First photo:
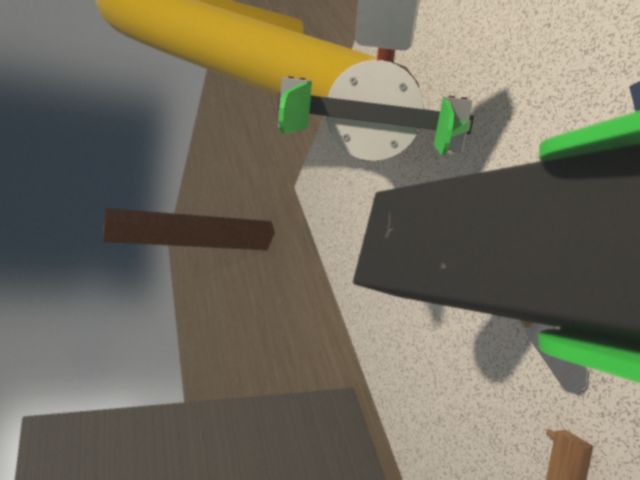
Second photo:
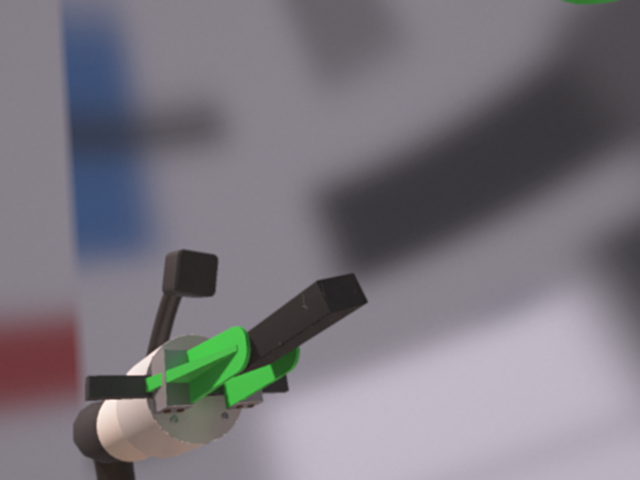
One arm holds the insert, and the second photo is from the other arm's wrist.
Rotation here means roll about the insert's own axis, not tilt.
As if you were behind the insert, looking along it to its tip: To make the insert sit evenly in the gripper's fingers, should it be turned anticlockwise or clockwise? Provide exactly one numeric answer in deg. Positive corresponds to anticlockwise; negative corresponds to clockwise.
16
